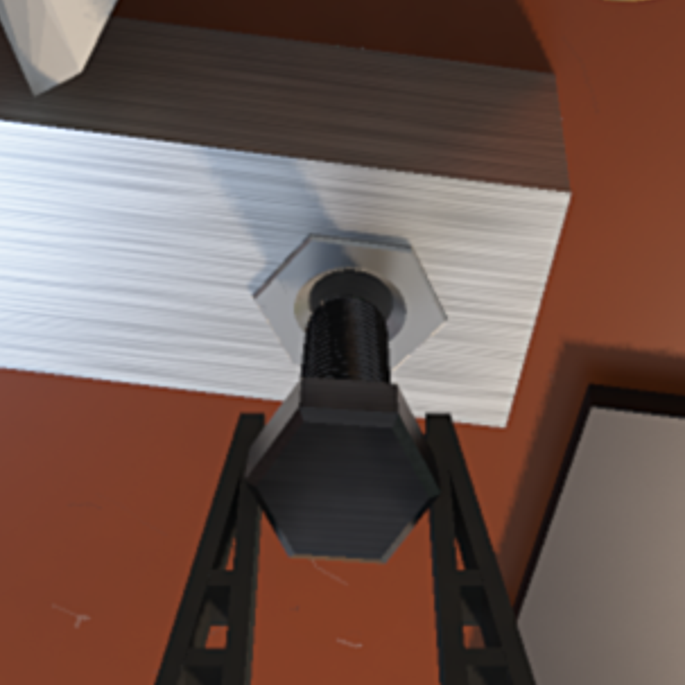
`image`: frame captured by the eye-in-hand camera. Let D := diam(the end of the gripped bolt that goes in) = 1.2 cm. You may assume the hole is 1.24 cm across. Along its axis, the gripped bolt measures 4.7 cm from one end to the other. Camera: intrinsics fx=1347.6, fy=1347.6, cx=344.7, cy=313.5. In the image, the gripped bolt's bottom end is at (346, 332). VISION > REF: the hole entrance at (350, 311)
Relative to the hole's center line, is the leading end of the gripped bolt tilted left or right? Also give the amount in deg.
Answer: left, 1 deg
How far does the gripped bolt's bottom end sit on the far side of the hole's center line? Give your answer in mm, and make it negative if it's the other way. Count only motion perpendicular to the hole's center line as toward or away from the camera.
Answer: 0.8
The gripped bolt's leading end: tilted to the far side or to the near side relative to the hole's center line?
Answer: far side
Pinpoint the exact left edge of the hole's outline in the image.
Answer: (306, 308)
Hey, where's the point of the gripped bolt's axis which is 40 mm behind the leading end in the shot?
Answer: (343, 463)
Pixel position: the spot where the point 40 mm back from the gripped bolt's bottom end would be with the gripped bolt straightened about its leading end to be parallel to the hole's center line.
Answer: (330, 556)
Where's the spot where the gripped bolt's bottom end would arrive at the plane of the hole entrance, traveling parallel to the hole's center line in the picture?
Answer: (347, 315)
